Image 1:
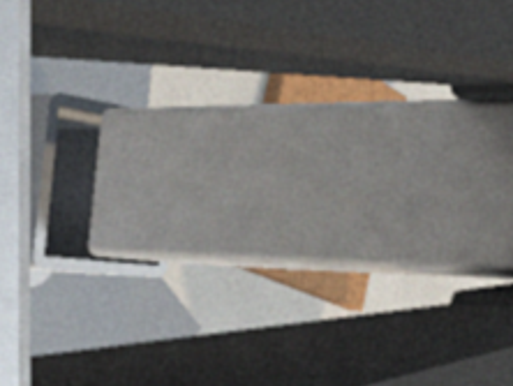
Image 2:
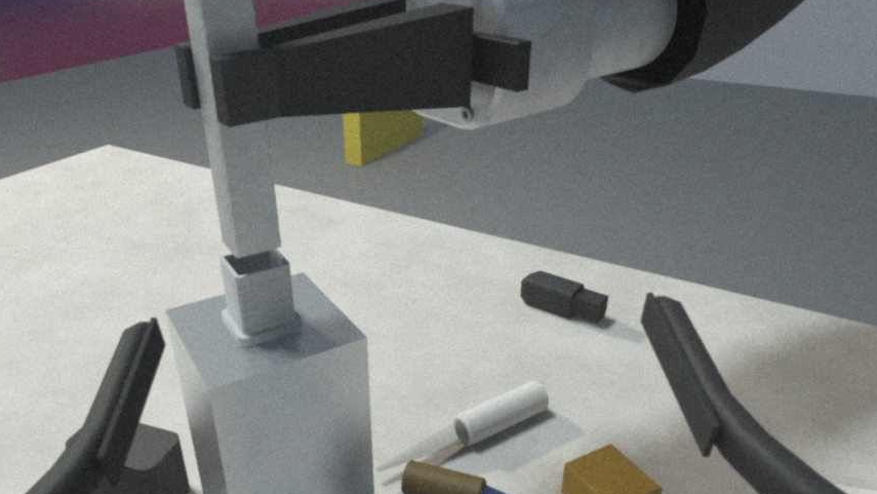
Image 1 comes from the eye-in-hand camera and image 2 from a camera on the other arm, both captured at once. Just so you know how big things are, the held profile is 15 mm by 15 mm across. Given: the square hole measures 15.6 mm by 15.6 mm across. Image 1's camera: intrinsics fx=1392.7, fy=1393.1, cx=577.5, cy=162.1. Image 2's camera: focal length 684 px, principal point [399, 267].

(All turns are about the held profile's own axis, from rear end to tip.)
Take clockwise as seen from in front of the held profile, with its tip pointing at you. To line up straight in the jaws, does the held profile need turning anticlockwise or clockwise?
Clockwise
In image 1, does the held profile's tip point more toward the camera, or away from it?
Away
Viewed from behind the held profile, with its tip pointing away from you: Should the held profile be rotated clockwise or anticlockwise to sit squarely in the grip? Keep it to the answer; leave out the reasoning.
Anticlockwise
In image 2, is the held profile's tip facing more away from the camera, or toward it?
Away
